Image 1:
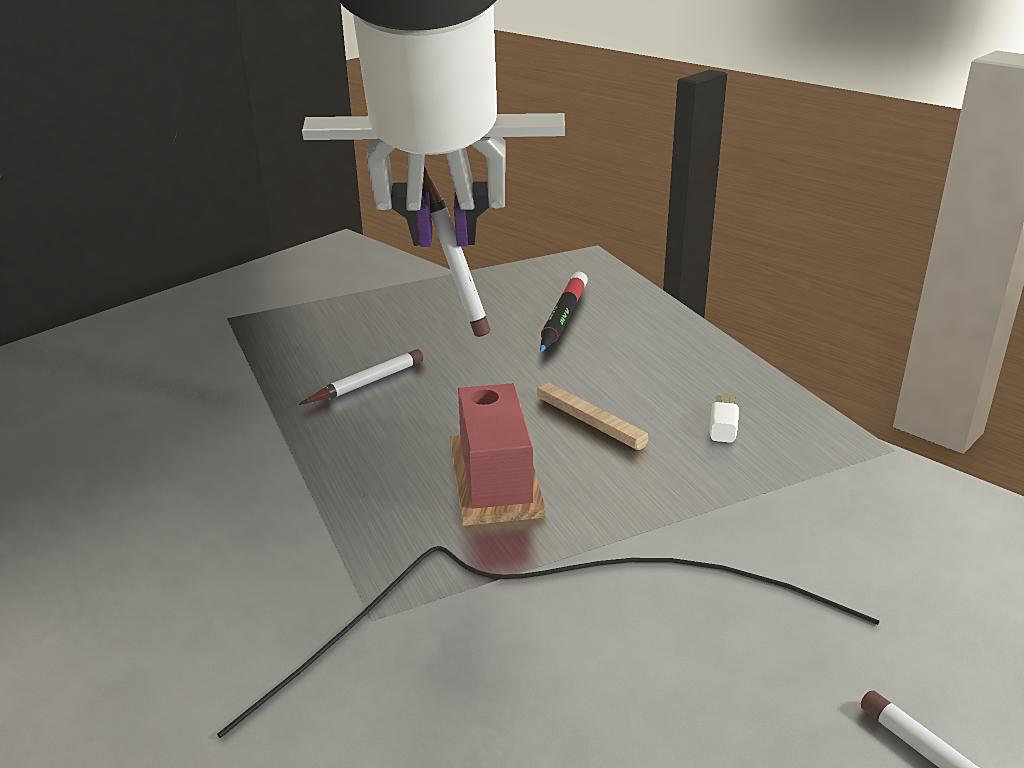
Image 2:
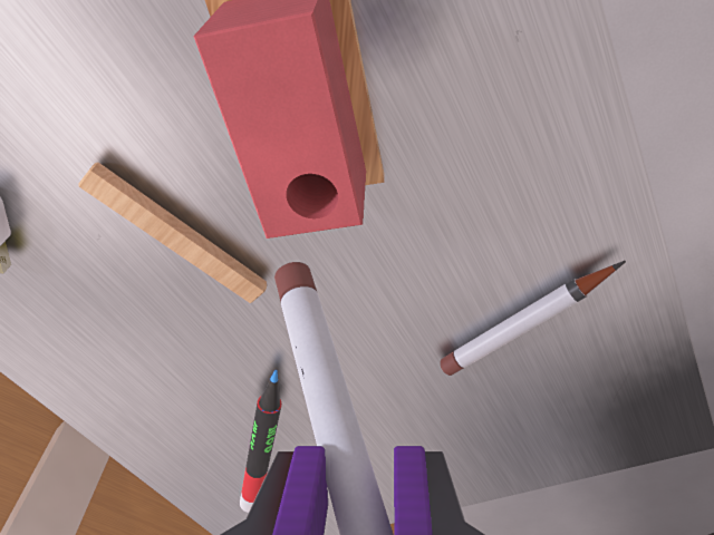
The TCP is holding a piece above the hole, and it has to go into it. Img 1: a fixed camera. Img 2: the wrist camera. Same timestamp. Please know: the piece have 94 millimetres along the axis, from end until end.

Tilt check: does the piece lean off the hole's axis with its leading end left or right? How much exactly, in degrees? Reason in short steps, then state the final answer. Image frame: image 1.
Leading end at (483, 334)
50 mm back along its center line: (451, 245)
If it were straight, that would be at (480, 245)
The difference has a component of 29.3 px left
At about 1.97 px/mm, that's 29.3 / 1.97 = 14.9 mm
Its tail end leans asin(14.9 / 50) = 17° that way, so its leading end points right
Answer: 17° right

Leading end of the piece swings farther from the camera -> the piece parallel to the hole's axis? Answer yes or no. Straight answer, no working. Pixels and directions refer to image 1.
Yes

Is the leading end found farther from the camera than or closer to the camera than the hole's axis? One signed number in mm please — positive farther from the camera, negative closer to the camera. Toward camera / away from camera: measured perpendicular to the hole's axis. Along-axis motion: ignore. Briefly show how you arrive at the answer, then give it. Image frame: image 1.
Image 1: leading end at (483, 334), hole at (484, 397)
Image 2: leading end at (291, 271), hole at (312, 196)
Let g be the gap along the axis, d the offset away from image 1's camera, and s the offset to the right in image 1
s ≈ 0.5 mm
In image 1 it looks 33.4 mm out along the axis: 0.86 g + 0.51 d = 33.4
In image 2 it looks 19.4 mm out along the axis: 0.52 g + 0.81 d + 0.27 s = 19.4
Solving: g = 39.9 mm, d = -1.9 mm
Answer: -1.9

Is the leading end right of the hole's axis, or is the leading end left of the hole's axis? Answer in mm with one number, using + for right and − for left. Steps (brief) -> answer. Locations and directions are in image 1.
Leading end at (483, 334), hole at (484, 397)
Gap along the axis ≈ 40.3 mm
Pushed straight in, it lands at (485, 399)
Its miss has a component of 1.0 px right
Scale that way ≈ 1.81 px/mm
Offset = 1.0 / 1.81 = 0.6 mm
Answer: 0.6
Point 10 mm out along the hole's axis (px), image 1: (483, 381)
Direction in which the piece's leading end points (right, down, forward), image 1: [0.32, 0.90, 0.31]
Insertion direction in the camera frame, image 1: [0.01, 0.87, 0.50]
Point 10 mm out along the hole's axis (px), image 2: (308, 214)
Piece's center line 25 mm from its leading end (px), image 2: (314, 352)
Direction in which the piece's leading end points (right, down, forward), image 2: [-0.28, -0.71, 0.65]
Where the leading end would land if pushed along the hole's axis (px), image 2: (309, 190)
